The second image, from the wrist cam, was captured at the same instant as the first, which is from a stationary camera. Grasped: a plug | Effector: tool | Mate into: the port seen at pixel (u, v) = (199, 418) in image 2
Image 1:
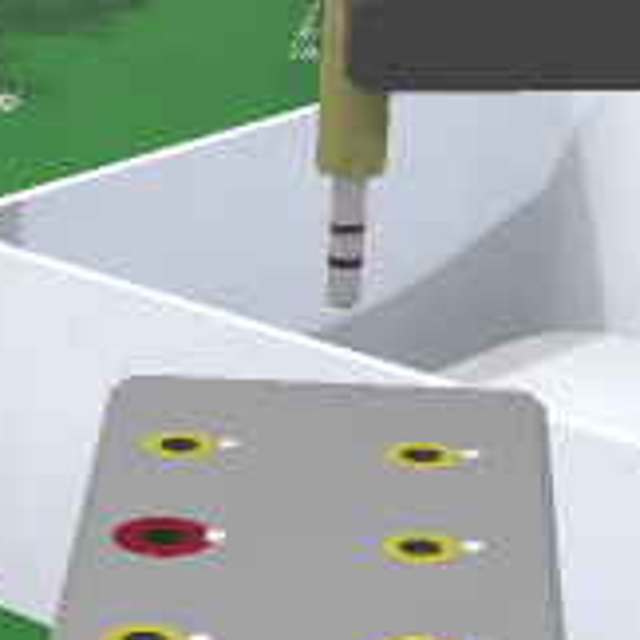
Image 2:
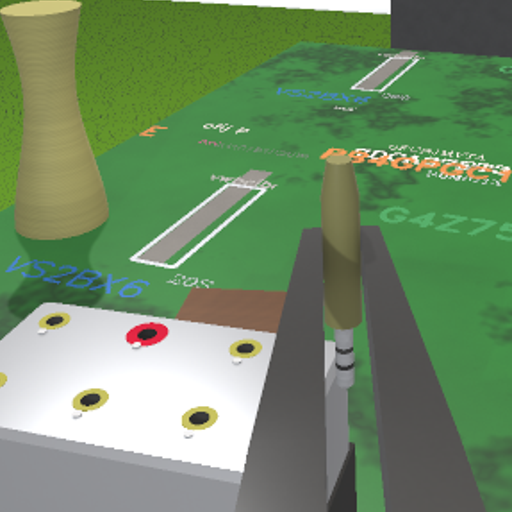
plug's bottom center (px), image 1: (343, 303)
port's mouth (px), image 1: (421, 455)
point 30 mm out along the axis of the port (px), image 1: (440, 148)
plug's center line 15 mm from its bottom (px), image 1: (351, 159)
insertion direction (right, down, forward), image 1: [-0.02, 0.85, 0.53]
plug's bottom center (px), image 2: (345, 384)
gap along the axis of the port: 6.0 mm
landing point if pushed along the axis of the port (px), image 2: (346, 411)
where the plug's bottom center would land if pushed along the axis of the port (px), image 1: (340, 359)
